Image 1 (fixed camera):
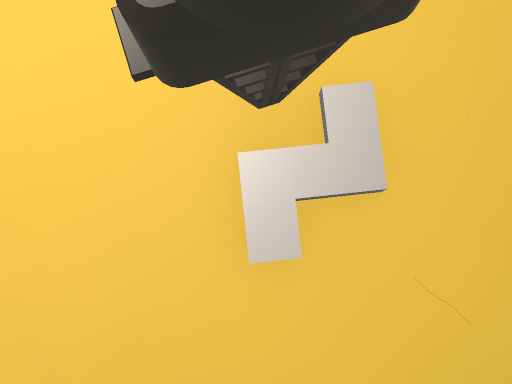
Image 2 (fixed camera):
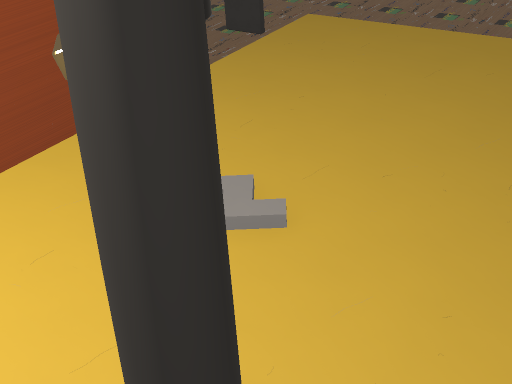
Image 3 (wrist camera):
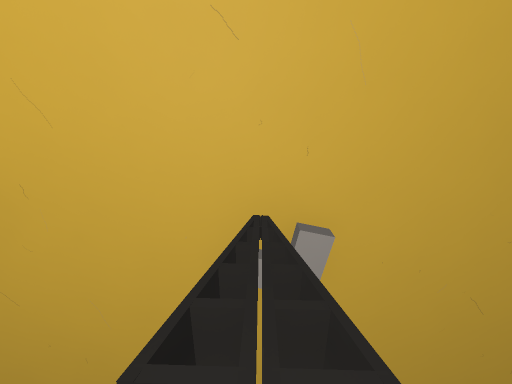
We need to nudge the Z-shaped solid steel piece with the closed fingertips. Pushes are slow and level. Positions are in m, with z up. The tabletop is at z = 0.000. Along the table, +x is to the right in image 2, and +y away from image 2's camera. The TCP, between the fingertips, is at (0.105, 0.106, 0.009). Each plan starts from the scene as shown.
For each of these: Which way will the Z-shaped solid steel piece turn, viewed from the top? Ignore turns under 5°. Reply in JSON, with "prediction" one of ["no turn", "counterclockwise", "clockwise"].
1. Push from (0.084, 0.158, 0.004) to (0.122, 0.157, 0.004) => {"prediction": "clockwise"}
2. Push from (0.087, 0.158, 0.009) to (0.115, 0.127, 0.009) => {"prediction": "counterclockwise"}
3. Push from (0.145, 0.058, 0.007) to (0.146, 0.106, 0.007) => {"prediction": "no turn"}
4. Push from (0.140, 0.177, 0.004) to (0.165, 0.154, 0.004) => {"prediction": "clockwise"}
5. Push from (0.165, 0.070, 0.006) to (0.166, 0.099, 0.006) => {"prediction": "counterclockwise"}
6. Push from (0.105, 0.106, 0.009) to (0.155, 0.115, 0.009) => {"prediction": "counterclockwise"}
